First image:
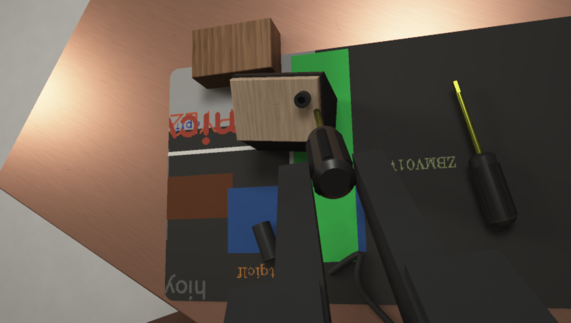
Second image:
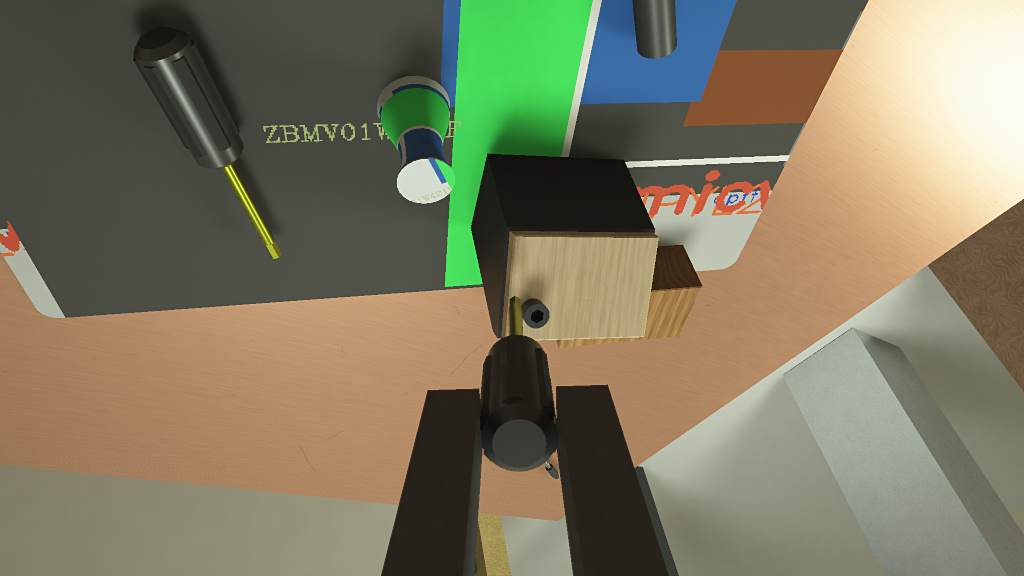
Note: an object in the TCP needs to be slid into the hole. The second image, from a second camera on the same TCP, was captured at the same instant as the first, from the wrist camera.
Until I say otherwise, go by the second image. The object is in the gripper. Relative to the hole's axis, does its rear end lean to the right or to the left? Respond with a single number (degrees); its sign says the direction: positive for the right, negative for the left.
-15.0
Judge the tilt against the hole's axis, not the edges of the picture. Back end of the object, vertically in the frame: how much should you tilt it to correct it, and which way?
2.2°, down
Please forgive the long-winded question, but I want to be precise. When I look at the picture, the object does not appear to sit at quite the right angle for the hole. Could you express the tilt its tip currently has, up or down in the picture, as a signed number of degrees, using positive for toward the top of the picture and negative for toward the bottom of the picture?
-2.2°
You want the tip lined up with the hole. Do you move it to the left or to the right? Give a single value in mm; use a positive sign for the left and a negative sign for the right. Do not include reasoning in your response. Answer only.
-10
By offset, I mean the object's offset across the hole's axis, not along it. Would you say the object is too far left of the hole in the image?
Yes
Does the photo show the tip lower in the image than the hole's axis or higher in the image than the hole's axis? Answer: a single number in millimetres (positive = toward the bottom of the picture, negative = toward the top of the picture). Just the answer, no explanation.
-8
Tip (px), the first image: [316, 111]
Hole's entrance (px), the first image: [301, 100]
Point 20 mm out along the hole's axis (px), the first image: [294, 107]
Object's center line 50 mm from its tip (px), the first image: [322, 134]
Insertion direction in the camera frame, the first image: [0.26, -0.37, 0.89]
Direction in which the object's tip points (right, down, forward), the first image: [0.00, -0.38, 0.93]
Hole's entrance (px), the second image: [537, 316]
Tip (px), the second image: [514, 301]
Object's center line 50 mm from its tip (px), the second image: [516, 345]
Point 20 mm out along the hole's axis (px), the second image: [552, 334]
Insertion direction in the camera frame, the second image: [-0.26, -0.31, 0.91]
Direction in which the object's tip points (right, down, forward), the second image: [0.00, -0.29, 0.96]
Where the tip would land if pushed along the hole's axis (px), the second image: [513, 300]
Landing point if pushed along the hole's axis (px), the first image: [317, 110]
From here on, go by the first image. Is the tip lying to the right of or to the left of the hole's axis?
Right
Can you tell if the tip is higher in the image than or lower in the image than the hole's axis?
Lower
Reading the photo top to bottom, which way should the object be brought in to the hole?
Toward the top
